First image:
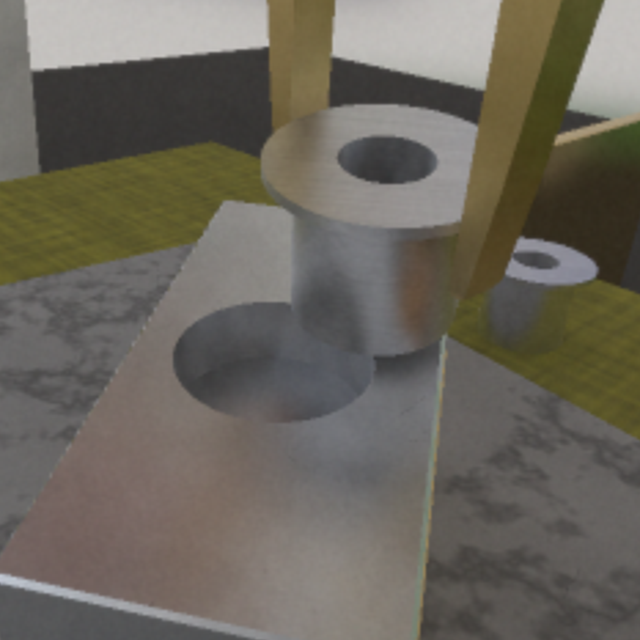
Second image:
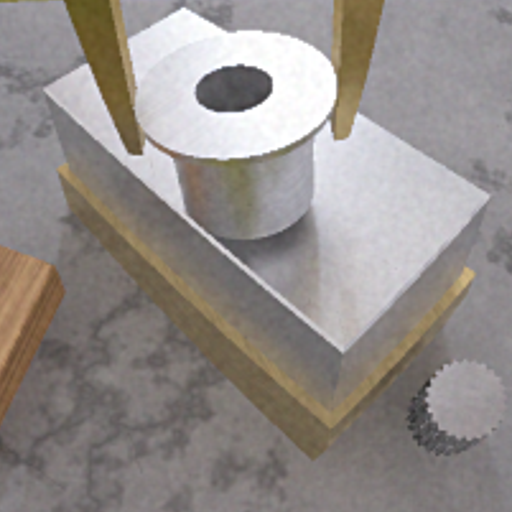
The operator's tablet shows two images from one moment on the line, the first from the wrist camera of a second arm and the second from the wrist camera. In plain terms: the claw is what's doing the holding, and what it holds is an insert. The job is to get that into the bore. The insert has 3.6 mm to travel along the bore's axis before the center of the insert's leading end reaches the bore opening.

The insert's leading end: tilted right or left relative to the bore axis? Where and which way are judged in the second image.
Right
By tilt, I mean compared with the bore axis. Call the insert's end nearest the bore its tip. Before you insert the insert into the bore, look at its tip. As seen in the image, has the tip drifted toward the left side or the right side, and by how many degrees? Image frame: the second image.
The right side, 3 degrees
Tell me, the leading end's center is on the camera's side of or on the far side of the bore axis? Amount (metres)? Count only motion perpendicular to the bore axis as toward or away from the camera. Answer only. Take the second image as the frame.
Camera's side, 0.021 m
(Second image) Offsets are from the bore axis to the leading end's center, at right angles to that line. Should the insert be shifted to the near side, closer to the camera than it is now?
No
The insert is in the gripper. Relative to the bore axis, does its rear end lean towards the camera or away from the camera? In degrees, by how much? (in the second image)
Away, 4 degrees
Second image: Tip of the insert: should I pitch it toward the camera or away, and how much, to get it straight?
Away, 4°
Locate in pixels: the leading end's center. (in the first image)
(372, 301)
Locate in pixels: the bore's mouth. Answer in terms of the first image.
(273, 356)
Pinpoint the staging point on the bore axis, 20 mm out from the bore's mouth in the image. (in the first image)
(277, 249)
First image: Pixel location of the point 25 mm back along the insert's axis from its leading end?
(385, 172)
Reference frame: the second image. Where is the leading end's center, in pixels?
(248, 188)
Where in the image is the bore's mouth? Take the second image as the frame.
(246, 130)
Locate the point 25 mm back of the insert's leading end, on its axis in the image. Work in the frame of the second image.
(235, 97)
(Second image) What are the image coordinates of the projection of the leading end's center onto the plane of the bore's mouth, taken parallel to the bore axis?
(249, 198)
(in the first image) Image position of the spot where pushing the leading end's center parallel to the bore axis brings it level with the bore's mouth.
(370, 318)
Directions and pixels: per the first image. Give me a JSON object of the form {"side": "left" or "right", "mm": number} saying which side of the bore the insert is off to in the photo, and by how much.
{"side": "right", "mm": 16}
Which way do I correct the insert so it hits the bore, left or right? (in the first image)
left
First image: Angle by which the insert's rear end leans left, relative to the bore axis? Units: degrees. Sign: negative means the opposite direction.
1
